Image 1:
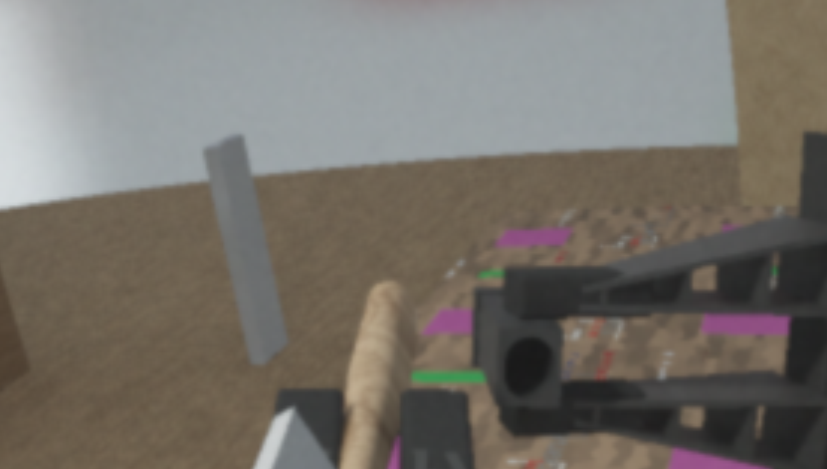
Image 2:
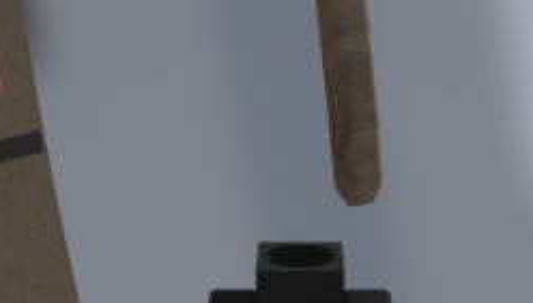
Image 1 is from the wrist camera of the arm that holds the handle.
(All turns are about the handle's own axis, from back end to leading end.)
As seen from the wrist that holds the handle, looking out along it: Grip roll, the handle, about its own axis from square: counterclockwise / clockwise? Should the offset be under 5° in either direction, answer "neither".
Counterclockwise

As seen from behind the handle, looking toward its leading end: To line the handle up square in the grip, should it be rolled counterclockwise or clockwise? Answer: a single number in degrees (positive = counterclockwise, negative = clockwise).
-32

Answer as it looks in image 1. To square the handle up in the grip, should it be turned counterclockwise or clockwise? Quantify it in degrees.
Clockwise, 32°

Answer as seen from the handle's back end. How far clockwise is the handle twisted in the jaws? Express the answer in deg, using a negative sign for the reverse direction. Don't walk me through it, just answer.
-32
